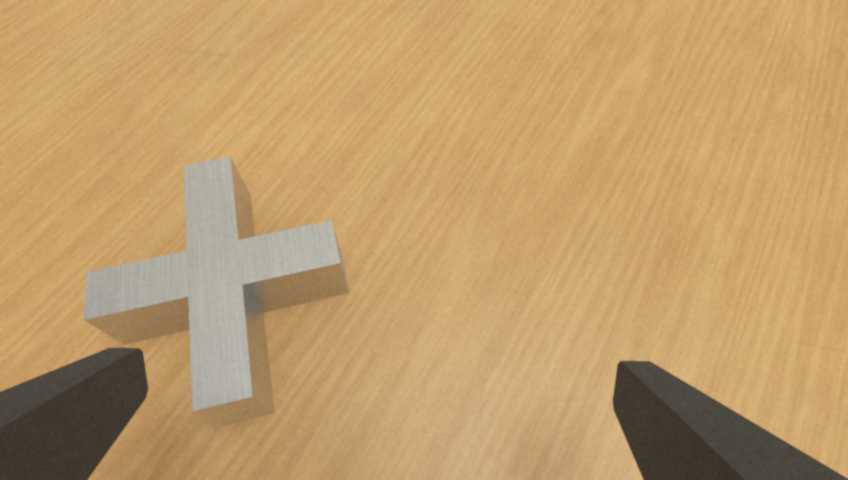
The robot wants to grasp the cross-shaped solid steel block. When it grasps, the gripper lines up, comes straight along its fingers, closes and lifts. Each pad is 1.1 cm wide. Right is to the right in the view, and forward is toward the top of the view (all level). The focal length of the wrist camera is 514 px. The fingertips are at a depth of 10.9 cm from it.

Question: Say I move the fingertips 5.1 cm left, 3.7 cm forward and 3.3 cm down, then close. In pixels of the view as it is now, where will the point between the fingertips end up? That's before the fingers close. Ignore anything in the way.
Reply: [223, 280]

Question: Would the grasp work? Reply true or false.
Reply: true

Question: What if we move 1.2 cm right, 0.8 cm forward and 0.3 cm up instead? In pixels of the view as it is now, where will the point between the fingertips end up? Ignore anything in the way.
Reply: [435, 333]

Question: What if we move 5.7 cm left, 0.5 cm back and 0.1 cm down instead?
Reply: [107, 400]

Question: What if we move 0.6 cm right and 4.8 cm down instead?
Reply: [411, 416]

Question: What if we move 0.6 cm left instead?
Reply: [351, 376]
